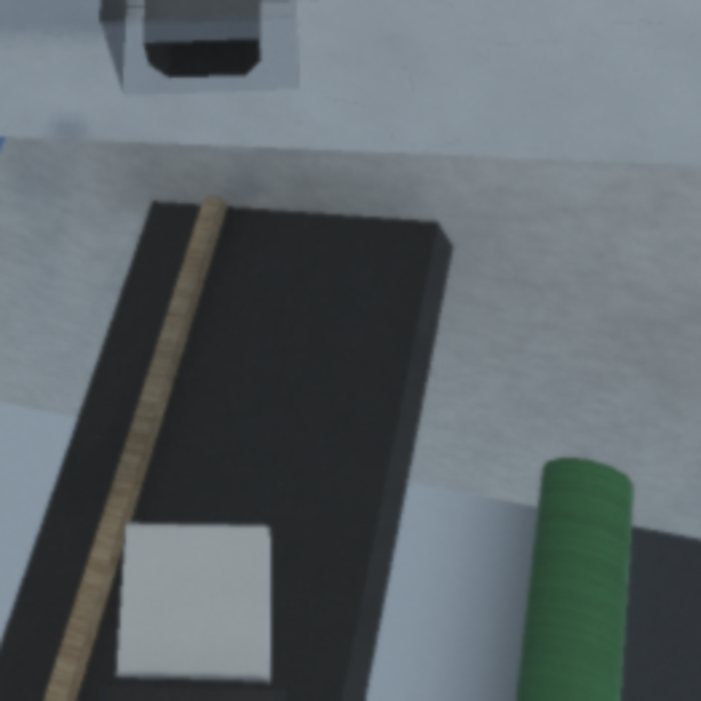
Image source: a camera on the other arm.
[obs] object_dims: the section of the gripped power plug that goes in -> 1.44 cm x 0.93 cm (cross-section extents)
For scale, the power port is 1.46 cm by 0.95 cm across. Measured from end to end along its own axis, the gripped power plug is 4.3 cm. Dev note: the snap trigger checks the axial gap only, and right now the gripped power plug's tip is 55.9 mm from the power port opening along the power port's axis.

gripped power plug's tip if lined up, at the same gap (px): (198, 530)
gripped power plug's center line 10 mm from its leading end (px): (197, 641)
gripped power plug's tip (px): (200, 533)
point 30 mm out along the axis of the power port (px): (201, 286)
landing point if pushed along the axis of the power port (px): (205, 65)
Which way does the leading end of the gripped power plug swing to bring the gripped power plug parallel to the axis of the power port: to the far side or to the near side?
near side
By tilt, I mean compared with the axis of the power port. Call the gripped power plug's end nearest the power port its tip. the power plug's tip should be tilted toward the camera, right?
yes
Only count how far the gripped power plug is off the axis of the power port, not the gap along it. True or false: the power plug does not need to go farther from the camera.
True
